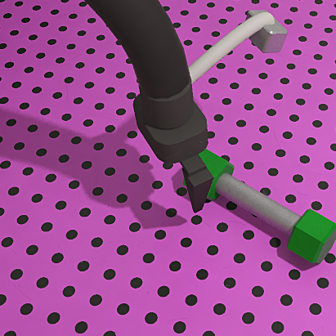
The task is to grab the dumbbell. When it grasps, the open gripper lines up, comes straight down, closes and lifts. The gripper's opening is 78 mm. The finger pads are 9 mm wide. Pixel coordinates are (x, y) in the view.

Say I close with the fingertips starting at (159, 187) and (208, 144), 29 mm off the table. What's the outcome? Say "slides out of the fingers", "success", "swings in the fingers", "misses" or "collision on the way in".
misses
